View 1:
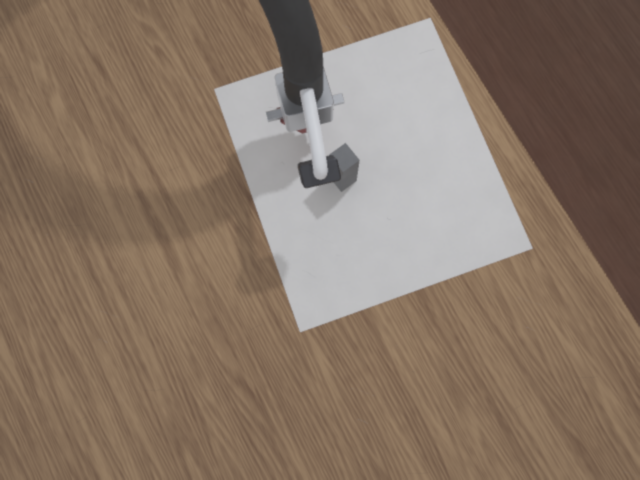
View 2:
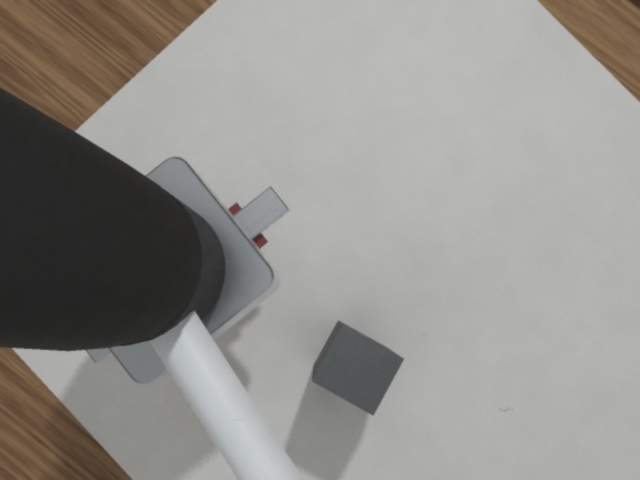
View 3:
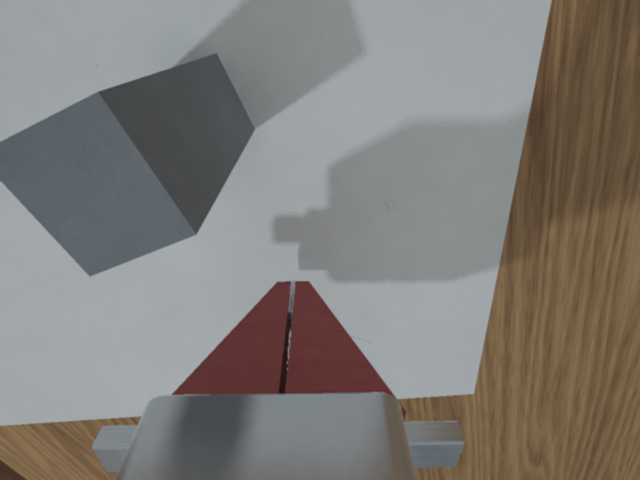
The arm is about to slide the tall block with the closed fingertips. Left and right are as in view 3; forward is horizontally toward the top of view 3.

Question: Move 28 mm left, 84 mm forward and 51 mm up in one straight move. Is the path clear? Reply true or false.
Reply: false
